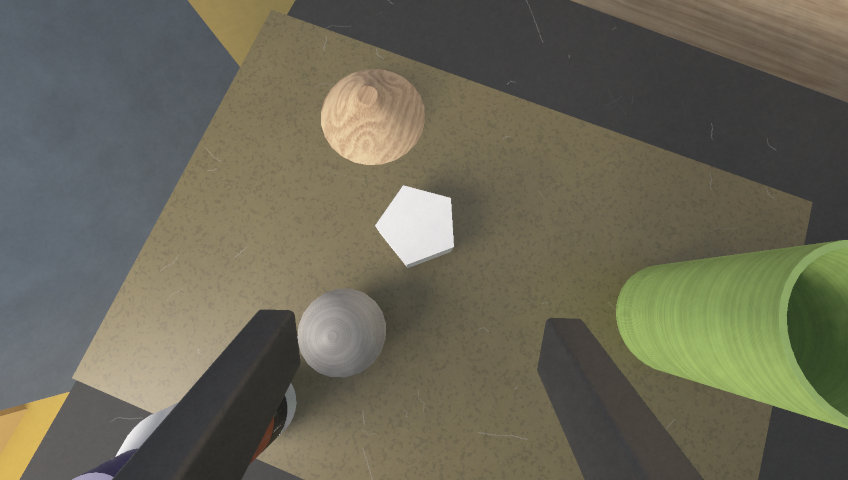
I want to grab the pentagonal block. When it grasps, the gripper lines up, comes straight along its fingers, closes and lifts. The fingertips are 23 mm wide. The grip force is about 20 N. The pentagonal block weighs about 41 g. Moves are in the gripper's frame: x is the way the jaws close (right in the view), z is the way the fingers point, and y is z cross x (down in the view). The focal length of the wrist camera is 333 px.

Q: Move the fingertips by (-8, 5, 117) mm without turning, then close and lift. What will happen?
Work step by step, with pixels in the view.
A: Open fingertips: (350, 236) and (472, 239)
Their height above the table: 14 mm
Way in: clear.
The fingers overlap it by 19 mm from their tips.
Width at the pads: 50 mm
Once gripped, the pads press on it head-on.
Weight: about 41 g
Center of mass: (418, 227)
The pads can hold that.
Answer: It's held firmly, and lifts cleanly.
